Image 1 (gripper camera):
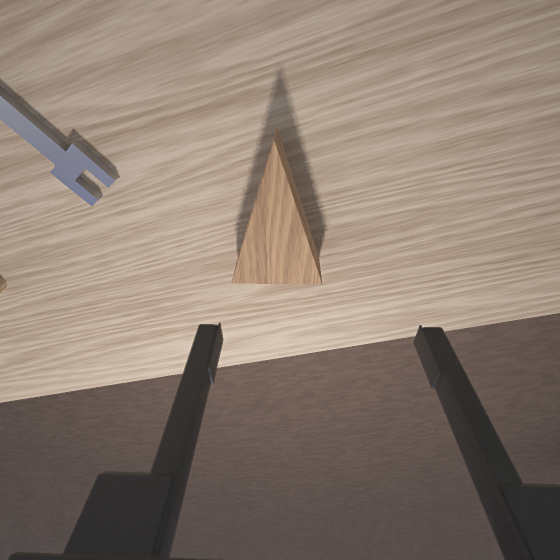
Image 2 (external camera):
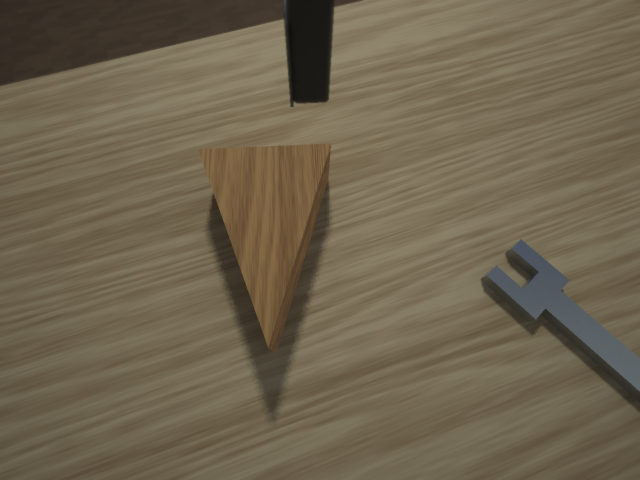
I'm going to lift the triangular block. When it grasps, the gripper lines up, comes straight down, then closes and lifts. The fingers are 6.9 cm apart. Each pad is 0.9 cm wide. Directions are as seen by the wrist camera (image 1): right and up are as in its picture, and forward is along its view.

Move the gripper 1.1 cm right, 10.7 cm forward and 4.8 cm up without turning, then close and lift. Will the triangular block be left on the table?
Yes

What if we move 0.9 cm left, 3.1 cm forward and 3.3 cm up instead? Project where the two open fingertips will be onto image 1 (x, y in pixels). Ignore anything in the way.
[215, 249] and [367, 249]

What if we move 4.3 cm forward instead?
[237, 317] and [378, 319]

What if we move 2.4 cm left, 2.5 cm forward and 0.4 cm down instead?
[179, 331] and [336, 333]

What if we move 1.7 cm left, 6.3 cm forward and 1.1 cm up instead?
[212, 293] and [336, 294]

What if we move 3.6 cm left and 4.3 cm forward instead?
[165, 317] and [304, 318]

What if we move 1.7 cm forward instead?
[229, 324] and [398, 326]

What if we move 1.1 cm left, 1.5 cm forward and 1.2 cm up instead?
[202, 296] and [372, 298]

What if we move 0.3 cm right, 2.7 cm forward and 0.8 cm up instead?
[240, 302] and [397, 304]
